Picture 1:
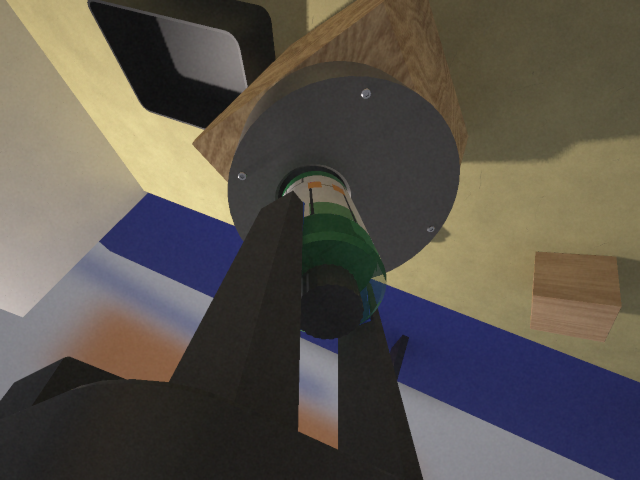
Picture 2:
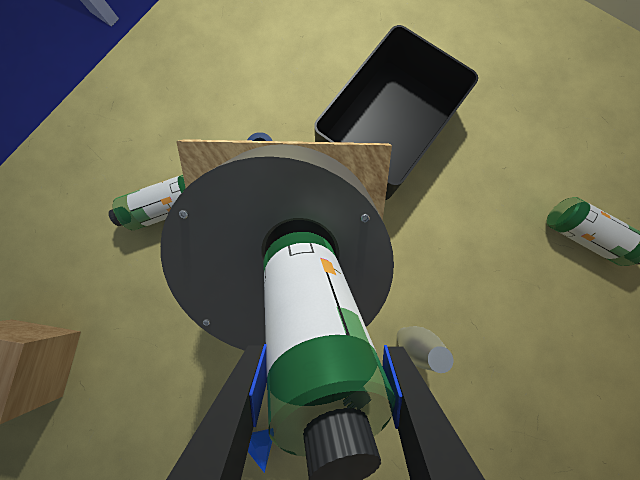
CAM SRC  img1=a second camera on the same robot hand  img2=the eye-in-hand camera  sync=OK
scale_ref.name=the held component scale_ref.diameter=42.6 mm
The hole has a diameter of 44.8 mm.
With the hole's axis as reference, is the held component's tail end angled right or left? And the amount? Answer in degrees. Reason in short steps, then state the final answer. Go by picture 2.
Leading end at [299, 260]
50 mm back along its center line: [313, 324]
If it were straight, that would be at [289, 317]
The difference has a component of 24.4 px right
At about 2.23 px/mm, that's 24.4 / 2.23 = 10.9 mm
Its tail end leans asin(10.9 / 50) = 13° that way, so its leading end points left
So: right, 13 deg

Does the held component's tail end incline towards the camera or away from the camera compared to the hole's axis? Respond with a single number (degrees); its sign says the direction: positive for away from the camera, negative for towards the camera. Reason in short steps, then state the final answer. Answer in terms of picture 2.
Leading end at [299, 260]
50 mm back along its center line: [313, 324]
If it were straight, that would be at [289, 317]
The difference has a component of 4.7 px away from the camera
At about 1.72 px/mm, that's 4.7 / 1.72 = 2.7 mm
Its tail end leans asin(2.7 / 50) = 3° that way, so its leading end points towards the camera
So: 3

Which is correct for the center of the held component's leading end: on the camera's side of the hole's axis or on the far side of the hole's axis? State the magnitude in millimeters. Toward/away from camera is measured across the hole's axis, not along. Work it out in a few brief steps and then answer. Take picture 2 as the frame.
Picture 2: leading end at [299, 260], hole at [300, 254]
Picture 1: leading end at [315, 204], hole at [313, 200]
Let g be the gap along the axis, d the offset away from picture 2's camera, and s the offset to the right in picture 2
s ≈ 0.1 mm
In picture 2 it looks 4.0 mm out along the axis: 0.49 g + 0.87 d = 4.0
In picture 1 it looks 2.8 mm out along the axis: 0.51 g - 0.25 d - 0.82 s = 2.8
Solving: g = 6.2 mm, d = 1.1 mm
So: far side, 1.1 mm

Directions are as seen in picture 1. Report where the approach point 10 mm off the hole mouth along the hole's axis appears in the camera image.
[314, 208]

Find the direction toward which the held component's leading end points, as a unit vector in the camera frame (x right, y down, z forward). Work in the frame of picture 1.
[-0.06, -0.43, 0.90]

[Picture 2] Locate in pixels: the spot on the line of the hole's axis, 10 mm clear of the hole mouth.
[298, 262]

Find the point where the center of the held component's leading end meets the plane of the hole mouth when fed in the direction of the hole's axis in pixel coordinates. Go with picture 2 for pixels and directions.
[300, 255]

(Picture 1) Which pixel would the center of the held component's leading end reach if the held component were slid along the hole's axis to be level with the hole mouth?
[314, 199]

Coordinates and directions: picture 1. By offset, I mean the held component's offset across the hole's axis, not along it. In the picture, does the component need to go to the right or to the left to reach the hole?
It needs to go to the left.

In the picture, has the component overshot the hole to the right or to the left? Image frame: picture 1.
It has overshot to the right.
